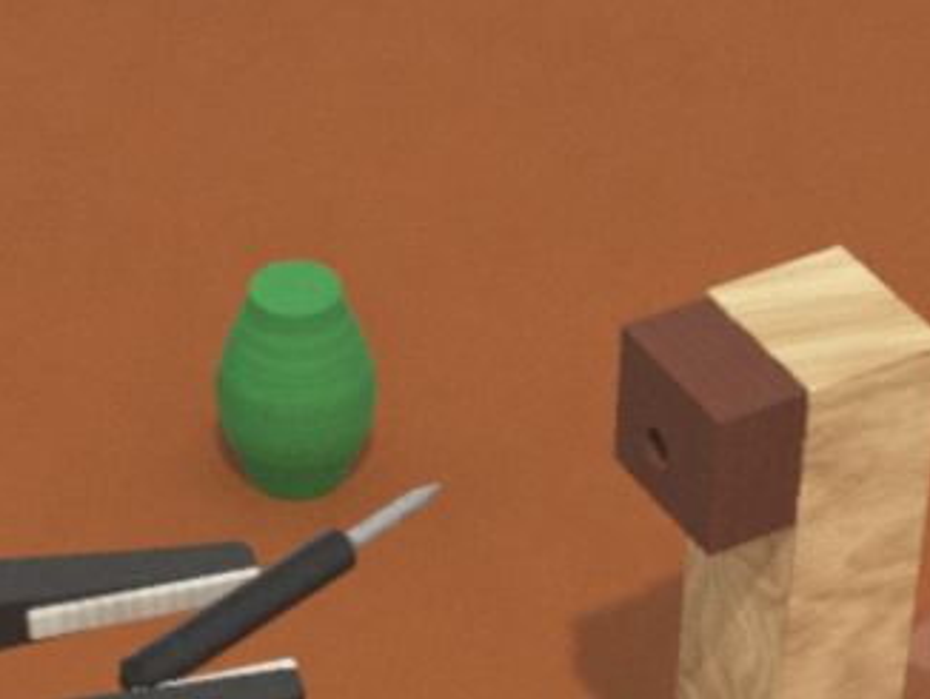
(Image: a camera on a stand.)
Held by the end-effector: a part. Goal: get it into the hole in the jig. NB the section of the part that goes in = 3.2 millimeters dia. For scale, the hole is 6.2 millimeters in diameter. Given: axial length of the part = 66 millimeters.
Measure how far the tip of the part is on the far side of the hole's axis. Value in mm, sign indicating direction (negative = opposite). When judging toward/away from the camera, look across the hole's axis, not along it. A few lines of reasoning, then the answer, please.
Tip at [439, 485], hole at [655, 446]
Gap along the axis ≈ 34.7 mm
Pushed straight in, it lands at [626, 419]
Its miss has a component of 18.0 px farther from the camera
Scale that way ≈ 2.75 px/mm
Offset = 18.0 / 2.75 = 6.5 mm
Answer: 6.5
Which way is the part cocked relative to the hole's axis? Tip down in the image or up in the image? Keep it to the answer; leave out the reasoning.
up
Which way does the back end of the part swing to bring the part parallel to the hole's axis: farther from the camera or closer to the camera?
farther
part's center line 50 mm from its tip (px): [206, 635]
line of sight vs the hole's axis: 64 degrees
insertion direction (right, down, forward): [0.85, -0.29, 0.44]
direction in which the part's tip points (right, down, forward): [0.67, -0.42, 0.62]
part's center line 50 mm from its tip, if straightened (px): [150, 586]
